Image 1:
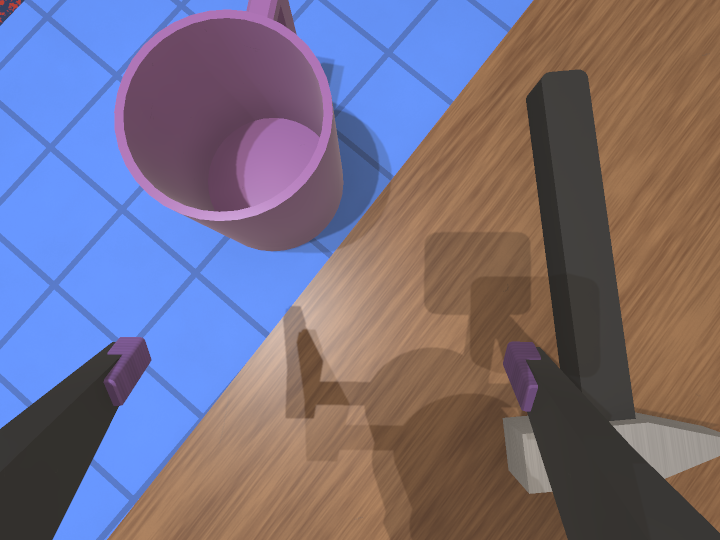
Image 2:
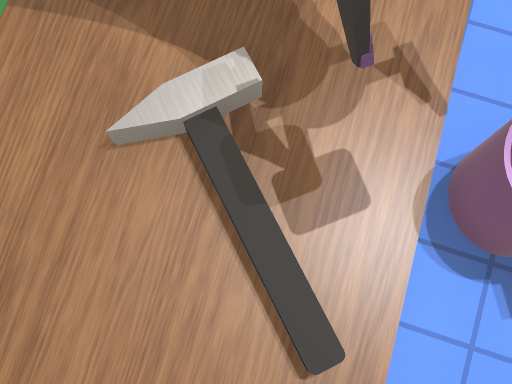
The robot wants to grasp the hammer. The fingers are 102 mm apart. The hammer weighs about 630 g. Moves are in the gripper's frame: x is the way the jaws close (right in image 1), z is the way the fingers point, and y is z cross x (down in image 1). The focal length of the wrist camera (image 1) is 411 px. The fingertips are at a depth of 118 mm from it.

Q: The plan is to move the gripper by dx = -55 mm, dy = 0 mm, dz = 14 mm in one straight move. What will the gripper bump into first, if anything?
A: Nothing

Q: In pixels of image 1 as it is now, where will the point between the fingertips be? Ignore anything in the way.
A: (155, 317)

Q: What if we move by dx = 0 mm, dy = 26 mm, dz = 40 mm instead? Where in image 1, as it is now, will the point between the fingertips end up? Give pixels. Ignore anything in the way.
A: (336, 332)

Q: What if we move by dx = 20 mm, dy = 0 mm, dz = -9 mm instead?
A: (399, 375)

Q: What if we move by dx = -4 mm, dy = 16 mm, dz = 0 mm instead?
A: (314, 391)
